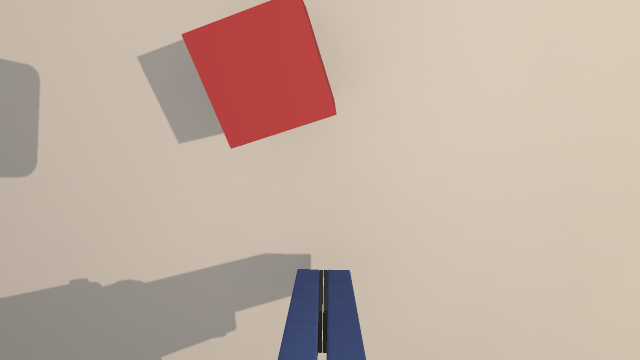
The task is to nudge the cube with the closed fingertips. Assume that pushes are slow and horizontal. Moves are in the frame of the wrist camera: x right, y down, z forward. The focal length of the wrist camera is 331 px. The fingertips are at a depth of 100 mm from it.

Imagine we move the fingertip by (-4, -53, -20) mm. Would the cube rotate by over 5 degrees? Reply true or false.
true

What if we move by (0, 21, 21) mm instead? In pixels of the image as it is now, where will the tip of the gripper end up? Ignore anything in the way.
(322, 328)
